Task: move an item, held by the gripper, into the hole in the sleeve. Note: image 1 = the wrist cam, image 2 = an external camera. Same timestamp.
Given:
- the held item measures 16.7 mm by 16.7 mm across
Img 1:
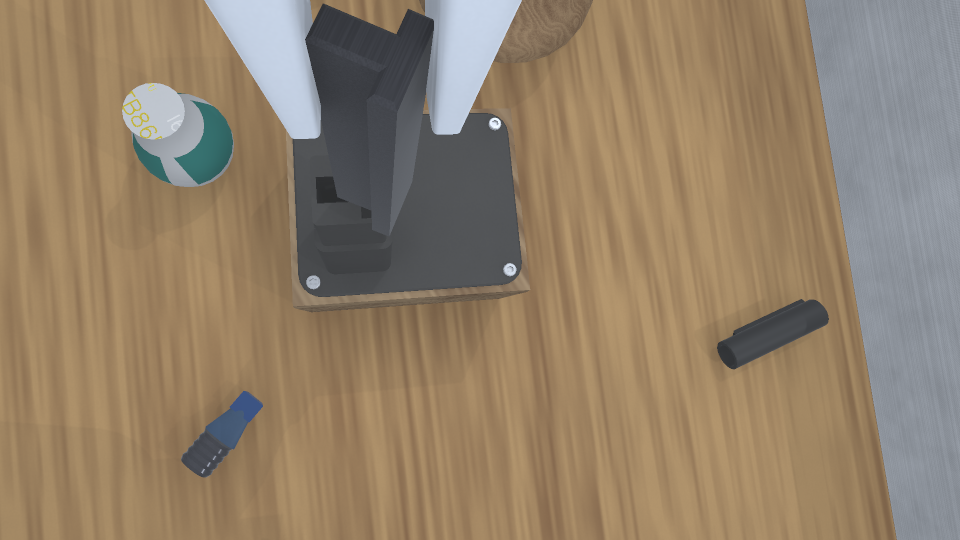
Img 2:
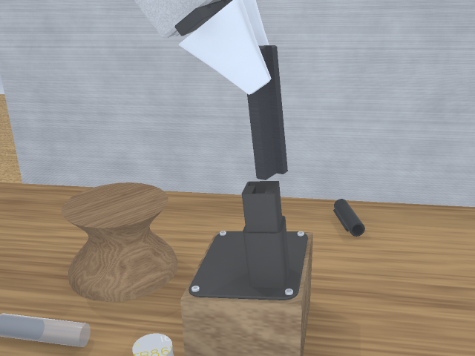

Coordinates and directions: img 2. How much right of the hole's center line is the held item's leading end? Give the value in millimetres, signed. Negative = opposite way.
5.8

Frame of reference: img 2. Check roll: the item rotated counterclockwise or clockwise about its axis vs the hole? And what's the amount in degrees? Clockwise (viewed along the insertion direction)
Clockwise, 26 degrees

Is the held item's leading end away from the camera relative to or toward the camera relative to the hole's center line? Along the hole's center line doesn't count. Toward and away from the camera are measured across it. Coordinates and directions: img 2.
Away

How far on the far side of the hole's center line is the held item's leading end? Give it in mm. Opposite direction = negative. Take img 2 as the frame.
5.2

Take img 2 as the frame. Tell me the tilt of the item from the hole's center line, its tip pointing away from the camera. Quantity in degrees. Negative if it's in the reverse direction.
0

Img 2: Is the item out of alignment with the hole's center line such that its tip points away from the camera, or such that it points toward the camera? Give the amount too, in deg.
0 degrees
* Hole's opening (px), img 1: (348, 188)
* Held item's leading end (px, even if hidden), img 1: (371, 198)
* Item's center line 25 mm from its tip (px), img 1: (370, 165)
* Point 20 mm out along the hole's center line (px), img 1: (343, 163)
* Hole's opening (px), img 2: (260, 187)
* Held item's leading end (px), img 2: (269, 175)
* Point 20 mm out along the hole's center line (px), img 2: (257, 156)
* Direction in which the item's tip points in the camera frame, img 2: [0.12, 0.93, 0.36]
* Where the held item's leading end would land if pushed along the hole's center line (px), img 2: (269, 183)
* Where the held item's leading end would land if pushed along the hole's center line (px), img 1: (372, 204)

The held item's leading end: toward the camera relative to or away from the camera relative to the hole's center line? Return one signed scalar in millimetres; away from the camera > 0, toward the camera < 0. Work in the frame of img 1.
-5.0

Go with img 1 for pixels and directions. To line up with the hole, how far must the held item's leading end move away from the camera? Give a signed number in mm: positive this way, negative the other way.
5.0
